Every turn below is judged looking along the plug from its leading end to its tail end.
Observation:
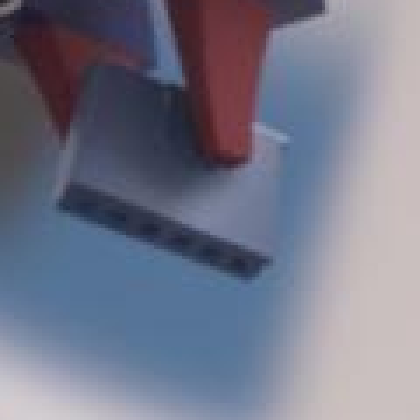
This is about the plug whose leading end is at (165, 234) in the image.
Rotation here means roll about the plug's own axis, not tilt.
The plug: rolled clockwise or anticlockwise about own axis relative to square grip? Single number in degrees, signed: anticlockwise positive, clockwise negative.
+31.9
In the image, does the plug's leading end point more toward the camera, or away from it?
Toward
